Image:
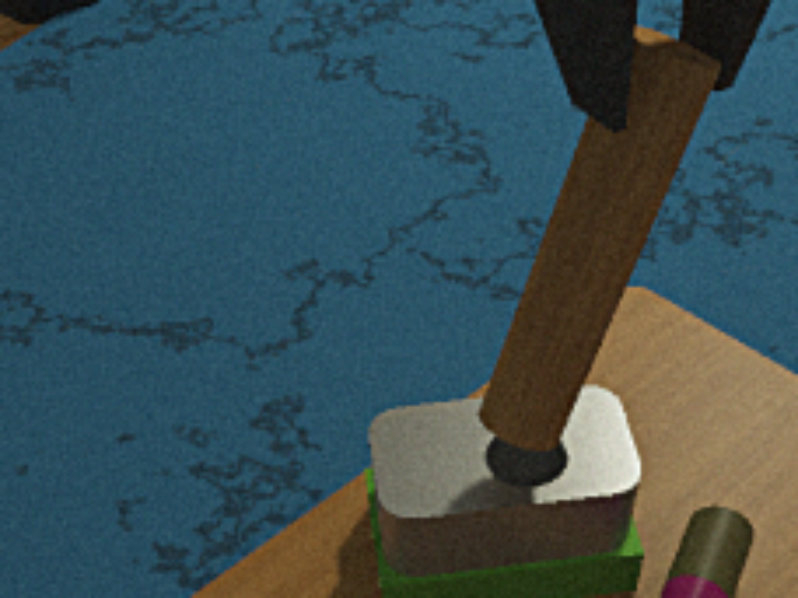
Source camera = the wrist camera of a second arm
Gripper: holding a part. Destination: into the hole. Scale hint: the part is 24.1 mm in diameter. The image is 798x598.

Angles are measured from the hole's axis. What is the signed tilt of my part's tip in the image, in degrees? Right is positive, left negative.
-17°
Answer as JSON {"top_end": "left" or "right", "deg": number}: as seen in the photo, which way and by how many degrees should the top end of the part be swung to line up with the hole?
{"top_end": "left", "deg": 17}
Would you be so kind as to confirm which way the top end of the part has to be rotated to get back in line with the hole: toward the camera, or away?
Toward
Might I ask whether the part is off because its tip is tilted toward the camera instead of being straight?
Yes
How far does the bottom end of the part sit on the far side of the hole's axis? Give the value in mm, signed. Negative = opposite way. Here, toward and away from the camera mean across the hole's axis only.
-4
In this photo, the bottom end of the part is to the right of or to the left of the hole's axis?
Left
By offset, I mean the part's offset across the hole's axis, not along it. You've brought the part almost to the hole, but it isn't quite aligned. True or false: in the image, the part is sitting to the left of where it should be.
True
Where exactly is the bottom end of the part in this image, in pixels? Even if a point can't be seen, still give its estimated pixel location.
(519, 426)
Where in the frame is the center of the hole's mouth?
(526, 457)
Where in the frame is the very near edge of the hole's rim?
(524, 488)
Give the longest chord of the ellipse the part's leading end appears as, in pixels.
86 px
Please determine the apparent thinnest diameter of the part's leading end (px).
38 px
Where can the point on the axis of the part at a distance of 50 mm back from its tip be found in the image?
(588, 252)
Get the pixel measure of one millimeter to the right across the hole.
3.4
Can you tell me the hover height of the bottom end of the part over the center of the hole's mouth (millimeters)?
16 mm
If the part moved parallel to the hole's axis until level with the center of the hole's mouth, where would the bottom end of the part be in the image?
(516, 466)
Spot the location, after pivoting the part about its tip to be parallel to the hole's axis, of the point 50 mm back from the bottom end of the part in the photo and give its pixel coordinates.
(527, 272)
